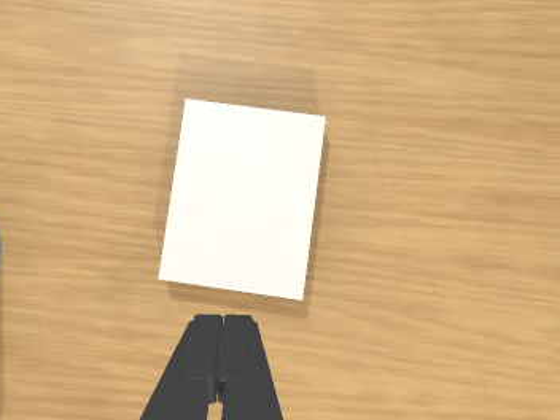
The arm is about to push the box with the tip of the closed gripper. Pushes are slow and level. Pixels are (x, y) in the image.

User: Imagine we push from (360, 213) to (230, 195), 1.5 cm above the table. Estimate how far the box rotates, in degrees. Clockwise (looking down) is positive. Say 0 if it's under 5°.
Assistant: 0

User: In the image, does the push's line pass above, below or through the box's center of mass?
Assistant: Through it

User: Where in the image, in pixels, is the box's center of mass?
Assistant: (243, 198)
